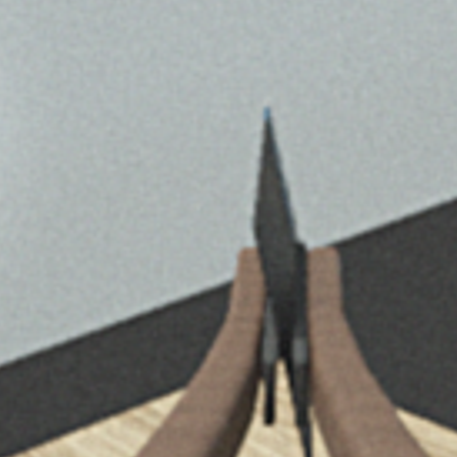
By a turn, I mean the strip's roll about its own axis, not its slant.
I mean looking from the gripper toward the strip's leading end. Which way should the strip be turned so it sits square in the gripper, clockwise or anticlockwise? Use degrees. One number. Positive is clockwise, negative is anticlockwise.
12

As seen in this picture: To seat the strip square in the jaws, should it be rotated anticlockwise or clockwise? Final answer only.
clockwise

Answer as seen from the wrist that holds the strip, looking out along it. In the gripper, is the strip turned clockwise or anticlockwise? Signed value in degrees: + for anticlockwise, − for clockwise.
12

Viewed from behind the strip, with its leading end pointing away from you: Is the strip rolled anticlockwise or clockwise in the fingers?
anticlockwise
